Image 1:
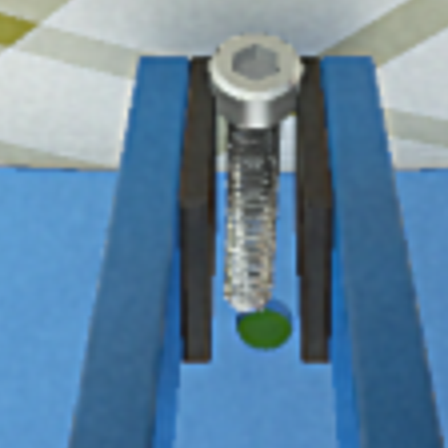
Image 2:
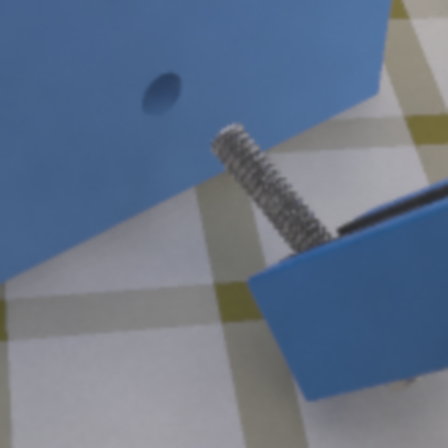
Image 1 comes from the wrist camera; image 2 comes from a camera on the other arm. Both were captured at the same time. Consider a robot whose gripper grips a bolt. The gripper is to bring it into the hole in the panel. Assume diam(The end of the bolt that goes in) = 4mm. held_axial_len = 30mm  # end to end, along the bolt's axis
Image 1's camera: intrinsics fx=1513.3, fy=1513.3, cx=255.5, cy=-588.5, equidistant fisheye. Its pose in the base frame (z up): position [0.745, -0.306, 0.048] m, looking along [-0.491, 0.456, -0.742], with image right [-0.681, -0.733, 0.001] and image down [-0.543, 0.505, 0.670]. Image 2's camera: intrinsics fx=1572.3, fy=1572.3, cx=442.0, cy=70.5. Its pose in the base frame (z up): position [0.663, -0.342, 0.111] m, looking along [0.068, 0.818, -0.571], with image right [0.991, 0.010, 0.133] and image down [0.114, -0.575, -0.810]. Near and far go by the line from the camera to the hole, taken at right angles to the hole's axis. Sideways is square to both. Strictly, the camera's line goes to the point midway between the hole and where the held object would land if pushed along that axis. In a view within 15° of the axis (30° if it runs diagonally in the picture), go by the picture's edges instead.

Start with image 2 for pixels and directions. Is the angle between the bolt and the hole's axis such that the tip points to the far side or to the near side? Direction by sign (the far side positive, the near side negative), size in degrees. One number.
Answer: -13

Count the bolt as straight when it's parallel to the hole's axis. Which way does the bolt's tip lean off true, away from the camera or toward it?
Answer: Toward

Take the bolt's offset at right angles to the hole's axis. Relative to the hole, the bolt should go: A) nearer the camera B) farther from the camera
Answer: A

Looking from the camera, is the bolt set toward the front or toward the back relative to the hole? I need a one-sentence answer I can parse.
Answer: It is set toward the back.

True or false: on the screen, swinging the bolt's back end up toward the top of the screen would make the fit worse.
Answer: False
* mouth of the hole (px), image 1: (264, 323)
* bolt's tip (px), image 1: (248, 293)
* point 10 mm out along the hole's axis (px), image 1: (265, 296)
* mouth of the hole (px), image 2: (162, 95)
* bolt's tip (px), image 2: (225, 136)
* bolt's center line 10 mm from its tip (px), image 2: (286, 211)
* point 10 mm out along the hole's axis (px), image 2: (227, 144)
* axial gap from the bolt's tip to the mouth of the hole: 8 mm
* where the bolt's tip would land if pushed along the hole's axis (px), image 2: (172, 96)
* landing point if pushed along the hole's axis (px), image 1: (249, 316)

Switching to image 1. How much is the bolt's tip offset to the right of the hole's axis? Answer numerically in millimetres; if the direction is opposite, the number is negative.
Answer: -1

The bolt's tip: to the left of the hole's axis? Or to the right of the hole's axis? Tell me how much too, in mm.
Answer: 1 mm left
